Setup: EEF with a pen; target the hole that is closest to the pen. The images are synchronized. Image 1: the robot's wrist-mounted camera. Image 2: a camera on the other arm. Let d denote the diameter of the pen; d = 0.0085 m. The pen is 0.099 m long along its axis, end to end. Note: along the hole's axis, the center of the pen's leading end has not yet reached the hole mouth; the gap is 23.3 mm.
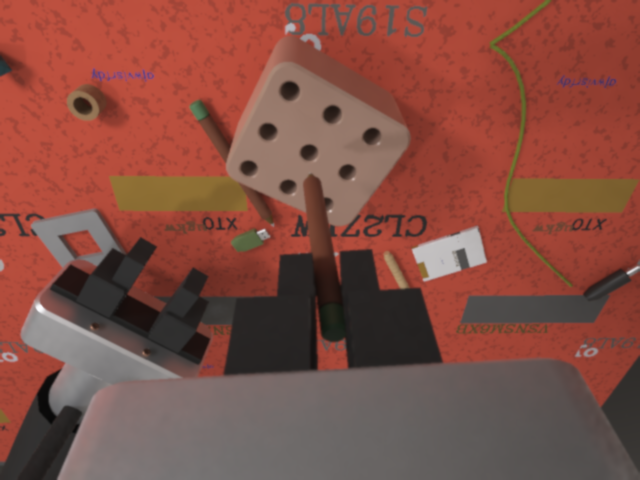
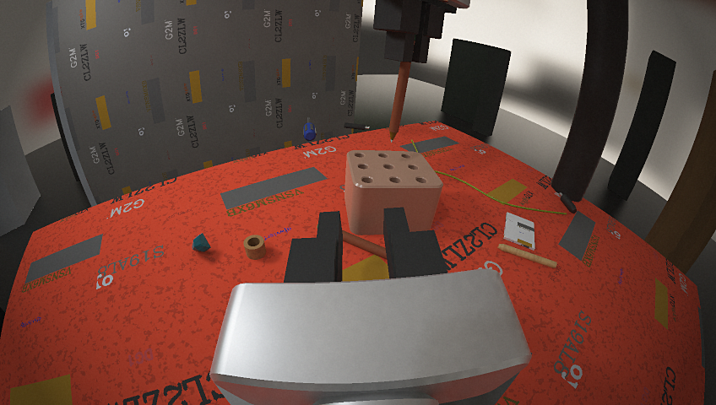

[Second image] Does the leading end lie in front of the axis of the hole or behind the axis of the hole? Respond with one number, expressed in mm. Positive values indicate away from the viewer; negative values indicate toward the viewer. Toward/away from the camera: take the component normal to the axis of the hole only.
+1.2

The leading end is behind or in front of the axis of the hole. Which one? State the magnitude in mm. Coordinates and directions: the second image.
behind, 1.2 mm

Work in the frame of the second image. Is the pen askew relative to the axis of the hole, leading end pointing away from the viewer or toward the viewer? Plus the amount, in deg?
toward, 3°

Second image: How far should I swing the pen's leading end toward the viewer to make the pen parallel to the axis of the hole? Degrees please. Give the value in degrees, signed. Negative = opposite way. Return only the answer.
-3

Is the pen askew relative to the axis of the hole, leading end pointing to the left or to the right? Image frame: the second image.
left

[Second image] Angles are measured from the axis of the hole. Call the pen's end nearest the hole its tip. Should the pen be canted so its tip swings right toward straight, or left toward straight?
Right
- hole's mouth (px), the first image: (309, 153)
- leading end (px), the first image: (310, 173)
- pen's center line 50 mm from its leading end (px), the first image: (320, 235)
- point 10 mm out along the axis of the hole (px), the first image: (309, 162)
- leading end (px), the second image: (391, 142)
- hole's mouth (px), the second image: (388, 166)
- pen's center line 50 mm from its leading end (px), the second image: (401, 86)
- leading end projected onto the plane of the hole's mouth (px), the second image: (388, 165)
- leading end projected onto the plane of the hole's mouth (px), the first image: (310, 151)
